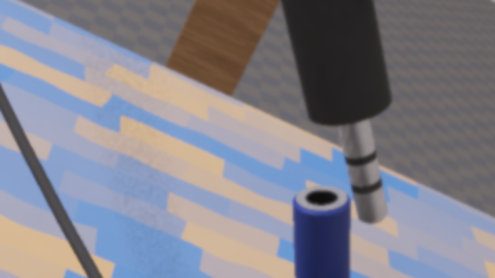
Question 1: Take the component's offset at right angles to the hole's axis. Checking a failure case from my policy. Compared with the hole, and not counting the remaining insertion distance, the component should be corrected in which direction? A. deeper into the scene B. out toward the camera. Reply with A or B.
A
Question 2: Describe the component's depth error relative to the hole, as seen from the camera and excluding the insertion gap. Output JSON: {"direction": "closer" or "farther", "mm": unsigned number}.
{"direction": "closer", "mm": 5.6}
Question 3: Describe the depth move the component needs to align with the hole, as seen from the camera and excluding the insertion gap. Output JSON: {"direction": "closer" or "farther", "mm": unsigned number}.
{"direction": "farther", "mm": 5.6}
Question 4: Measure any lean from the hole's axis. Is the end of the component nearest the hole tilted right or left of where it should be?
right
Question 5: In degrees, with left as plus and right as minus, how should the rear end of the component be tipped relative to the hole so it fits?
-11°
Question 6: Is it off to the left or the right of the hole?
right
